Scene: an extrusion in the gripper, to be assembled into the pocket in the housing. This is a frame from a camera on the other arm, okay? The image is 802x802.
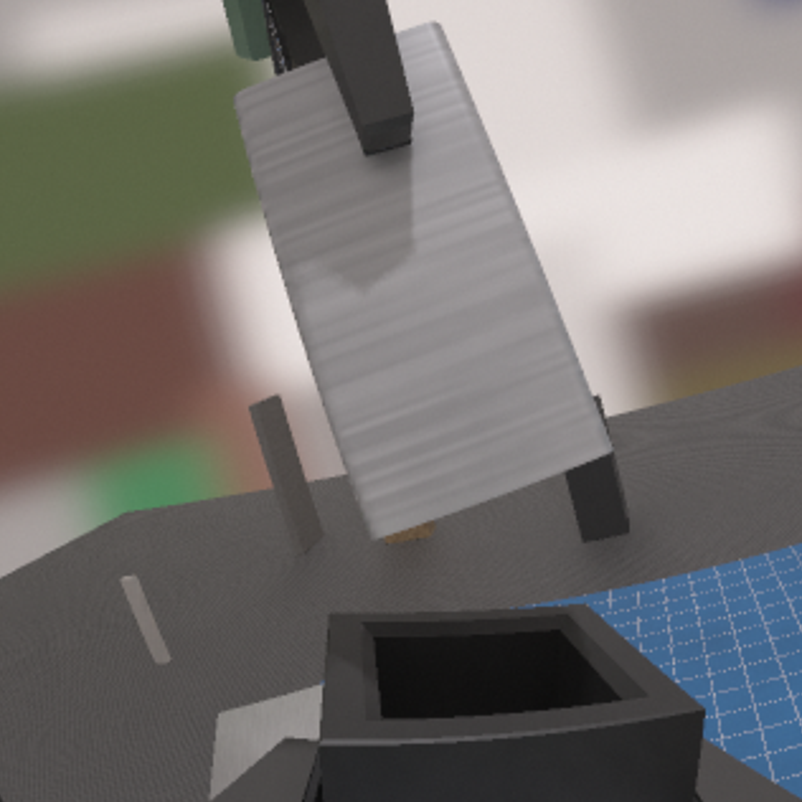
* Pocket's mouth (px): (486, 659)
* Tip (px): (491, 488)
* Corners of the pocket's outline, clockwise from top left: (373, 626), (560, 618), (629, 692), (382, 712)
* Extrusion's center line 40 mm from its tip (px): (392, 216)
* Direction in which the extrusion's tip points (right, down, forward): [0.35, 0.92, -0.17]
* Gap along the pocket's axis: 26 mm
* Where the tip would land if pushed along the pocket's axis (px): (488, 666)

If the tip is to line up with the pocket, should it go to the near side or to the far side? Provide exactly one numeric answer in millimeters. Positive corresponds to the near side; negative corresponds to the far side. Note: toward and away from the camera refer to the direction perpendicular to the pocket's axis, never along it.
-3

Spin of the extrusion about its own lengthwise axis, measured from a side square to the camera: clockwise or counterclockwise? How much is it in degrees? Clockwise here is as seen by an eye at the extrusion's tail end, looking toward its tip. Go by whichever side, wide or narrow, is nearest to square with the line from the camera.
Clockwise, 1°

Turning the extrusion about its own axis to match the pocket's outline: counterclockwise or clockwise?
Counterclockwise

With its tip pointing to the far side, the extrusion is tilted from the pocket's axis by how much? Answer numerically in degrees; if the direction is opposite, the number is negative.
-4

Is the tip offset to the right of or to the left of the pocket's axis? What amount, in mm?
0 mm

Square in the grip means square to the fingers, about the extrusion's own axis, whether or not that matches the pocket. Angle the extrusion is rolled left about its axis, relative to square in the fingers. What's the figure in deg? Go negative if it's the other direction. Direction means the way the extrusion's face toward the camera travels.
10

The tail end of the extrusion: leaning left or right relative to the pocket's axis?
Left
